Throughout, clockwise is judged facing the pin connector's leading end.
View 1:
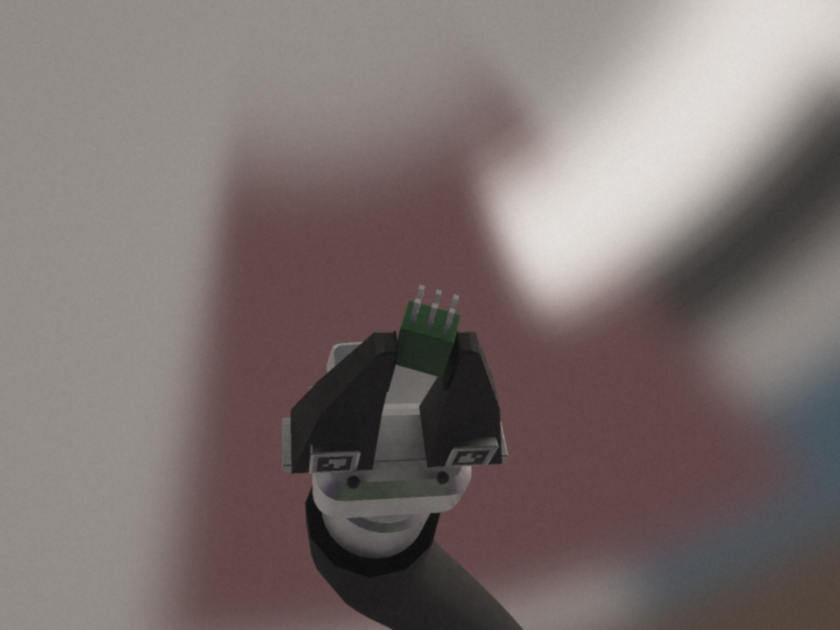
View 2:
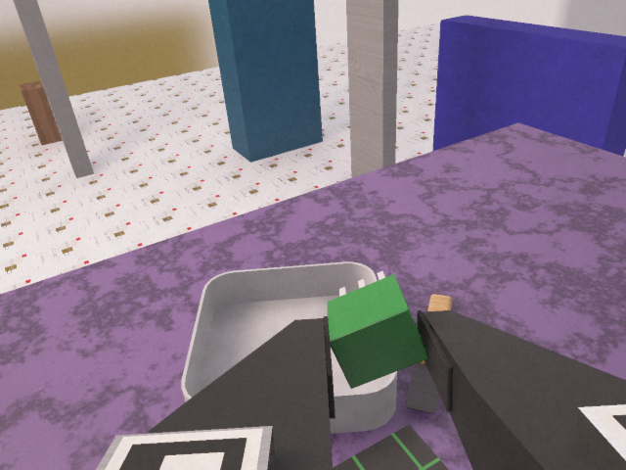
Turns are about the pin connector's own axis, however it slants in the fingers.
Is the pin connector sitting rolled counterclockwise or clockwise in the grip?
Clockwise

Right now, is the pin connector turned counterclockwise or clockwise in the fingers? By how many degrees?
Clockwise, 21°
